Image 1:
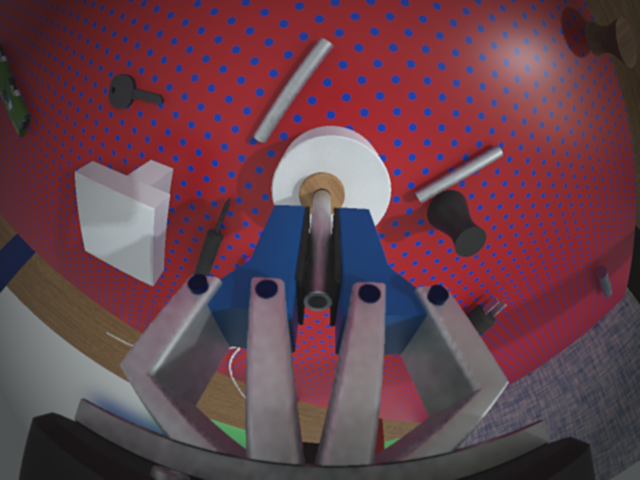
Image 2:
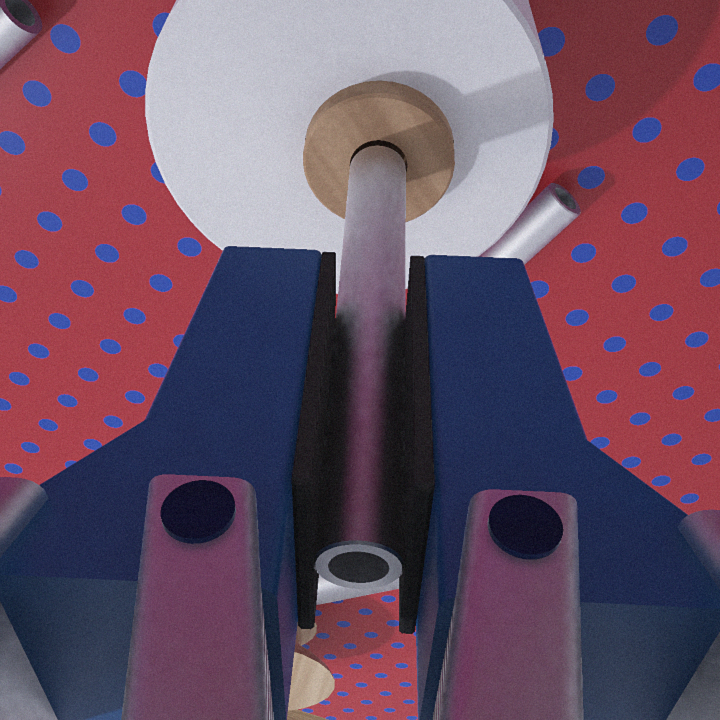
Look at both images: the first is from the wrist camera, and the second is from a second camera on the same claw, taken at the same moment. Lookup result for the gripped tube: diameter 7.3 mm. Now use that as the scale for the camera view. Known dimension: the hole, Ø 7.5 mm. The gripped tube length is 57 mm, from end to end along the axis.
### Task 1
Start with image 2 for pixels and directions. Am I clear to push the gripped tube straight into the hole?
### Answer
Yes. It's lined up and straight, so slide it straight in.
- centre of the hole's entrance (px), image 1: (321, 196)
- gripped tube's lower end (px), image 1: (322, 197)
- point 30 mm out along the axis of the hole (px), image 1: (320, 236)
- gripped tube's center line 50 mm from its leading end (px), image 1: (318, 281)
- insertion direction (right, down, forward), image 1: [0.03, -0.58, 0.81]
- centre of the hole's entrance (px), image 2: (378, 166)
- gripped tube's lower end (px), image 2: (377, 170)
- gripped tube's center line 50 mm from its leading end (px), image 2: (362, 492)
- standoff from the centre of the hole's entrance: 1 mm
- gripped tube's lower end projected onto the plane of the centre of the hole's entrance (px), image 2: (377, 166)
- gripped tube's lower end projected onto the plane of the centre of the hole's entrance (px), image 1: (322, 196)
